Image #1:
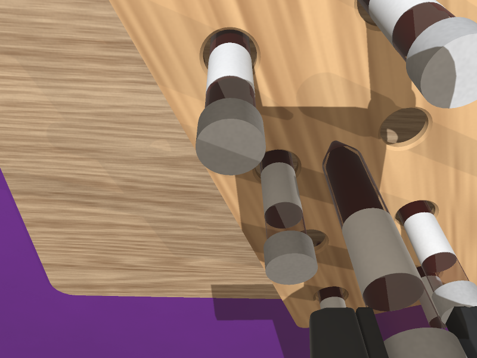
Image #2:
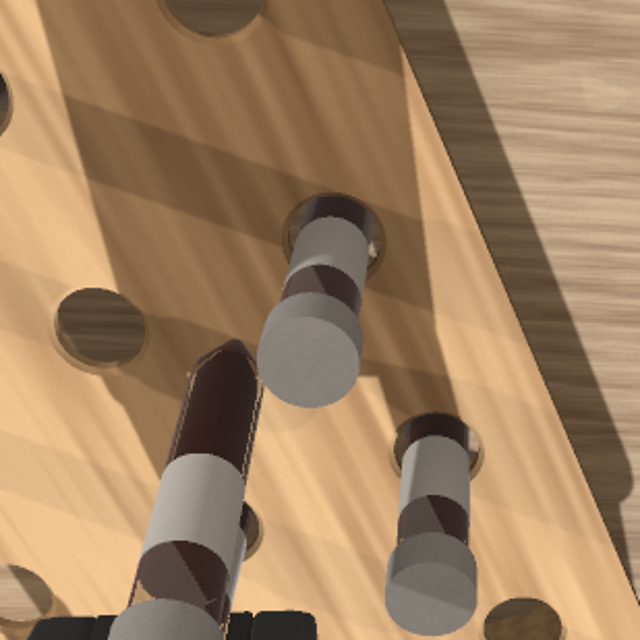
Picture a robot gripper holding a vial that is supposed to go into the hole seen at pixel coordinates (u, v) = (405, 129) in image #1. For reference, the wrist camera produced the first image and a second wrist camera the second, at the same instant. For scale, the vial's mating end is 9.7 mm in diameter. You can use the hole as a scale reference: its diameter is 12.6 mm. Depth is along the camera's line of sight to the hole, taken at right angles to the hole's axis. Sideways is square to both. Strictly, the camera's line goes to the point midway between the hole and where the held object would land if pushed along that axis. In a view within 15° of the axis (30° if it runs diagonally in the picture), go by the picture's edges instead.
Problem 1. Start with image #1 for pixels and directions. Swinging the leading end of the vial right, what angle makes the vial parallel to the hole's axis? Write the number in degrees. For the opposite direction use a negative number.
+2
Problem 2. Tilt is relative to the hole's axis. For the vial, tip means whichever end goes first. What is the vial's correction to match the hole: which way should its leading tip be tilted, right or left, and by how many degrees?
Right, 2 degrees
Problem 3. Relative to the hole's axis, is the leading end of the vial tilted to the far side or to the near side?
far side
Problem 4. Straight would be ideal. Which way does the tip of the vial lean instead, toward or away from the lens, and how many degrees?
Away from the lens, 5°
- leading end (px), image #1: [335, 144]
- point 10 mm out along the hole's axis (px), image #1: [418, 152]
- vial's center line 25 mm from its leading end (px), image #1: [359, 207]
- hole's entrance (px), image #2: [98, 331]
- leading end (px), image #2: [235, 346]
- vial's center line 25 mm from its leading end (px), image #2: [210, 456]
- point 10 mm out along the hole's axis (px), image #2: [80, 364]
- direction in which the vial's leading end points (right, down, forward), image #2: [-0.03, -0.58, 0.82]
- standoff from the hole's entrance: 5.8 mm
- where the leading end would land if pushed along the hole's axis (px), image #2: [241, 327]
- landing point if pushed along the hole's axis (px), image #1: [330, 131]
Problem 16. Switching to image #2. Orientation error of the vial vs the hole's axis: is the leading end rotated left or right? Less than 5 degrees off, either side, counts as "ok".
ok
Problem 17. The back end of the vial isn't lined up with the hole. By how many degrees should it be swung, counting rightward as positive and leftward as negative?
-3°
